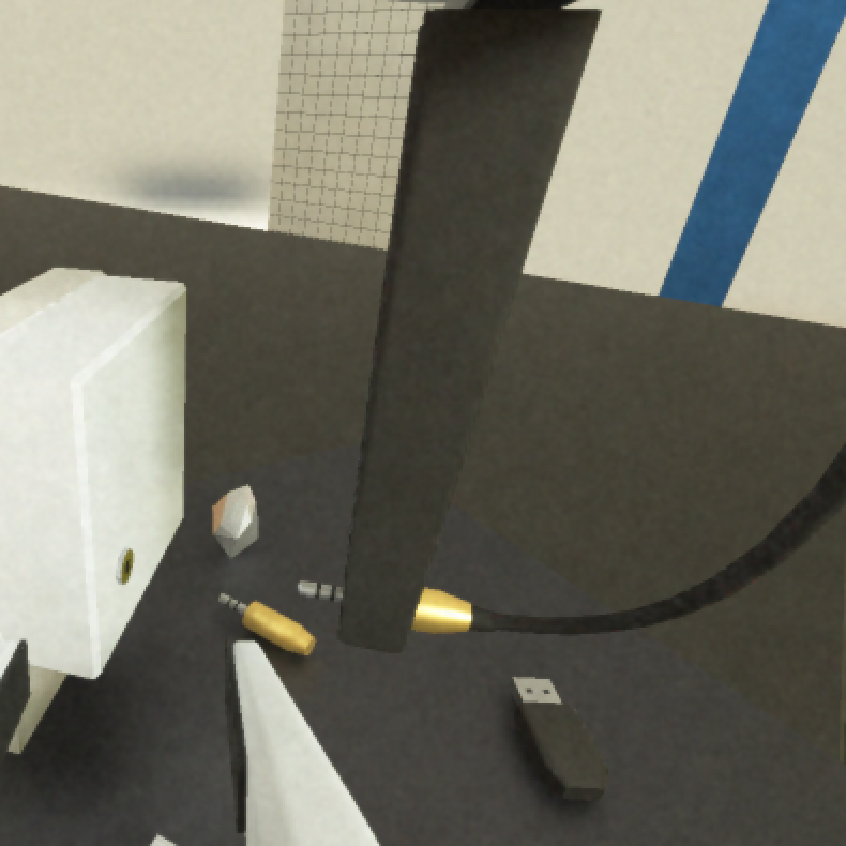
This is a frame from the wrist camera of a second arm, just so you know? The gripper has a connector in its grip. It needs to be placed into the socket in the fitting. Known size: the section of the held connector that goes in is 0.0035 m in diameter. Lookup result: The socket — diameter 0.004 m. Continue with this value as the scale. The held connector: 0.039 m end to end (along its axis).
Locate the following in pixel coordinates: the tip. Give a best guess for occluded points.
(298, 587)

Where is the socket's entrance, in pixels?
(127, 566)

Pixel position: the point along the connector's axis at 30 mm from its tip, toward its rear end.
(426, 610)

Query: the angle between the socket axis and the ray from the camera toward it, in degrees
73 deg

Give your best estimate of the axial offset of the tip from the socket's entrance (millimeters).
44.6 mm

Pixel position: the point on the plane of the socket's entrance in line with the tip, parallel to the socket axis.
(126, 555)

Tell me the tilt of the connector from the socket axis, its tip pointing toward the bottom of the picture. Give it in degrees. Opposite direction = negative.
1
